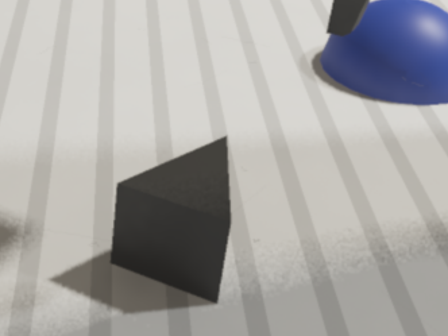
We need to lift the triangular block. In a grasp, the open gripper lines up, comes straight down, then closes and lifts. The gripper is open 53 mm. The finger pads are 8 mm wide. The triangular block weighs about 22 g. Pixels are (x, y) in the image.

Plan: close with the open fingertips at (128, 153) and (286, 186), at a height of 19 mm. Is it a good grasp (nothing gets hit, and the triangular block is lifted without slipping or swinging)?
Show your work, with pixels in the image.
Way in: clear.
The fingers overlap it by 12 mm from their tips.
Width at the pads: 6 mm
Once gripped, the pads press on it about 20° from head-on.
Weight: about 22 g
Center of mass: (186, 218), 25 mm horizontally from the middle of where it's gripped
The pads can hold that.
Answer: Yes.
